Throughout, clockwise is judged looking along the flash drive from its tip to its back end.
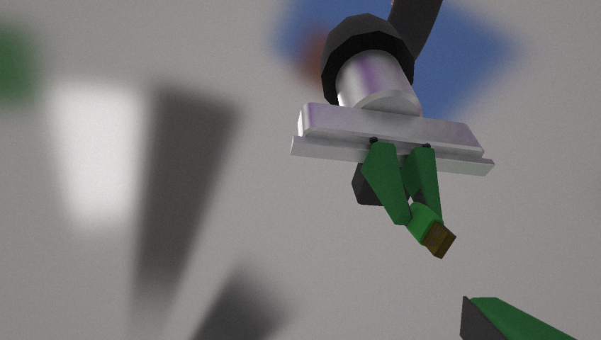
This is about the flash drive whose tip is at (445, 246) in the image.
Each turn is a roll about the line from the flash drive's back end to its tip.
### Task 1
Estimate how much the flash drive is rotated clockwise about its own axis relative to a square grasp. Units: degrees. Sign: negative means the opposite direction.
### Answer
16.6

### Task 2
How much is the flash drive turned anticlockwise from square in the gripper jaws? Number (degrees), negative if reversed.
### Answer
-16.6
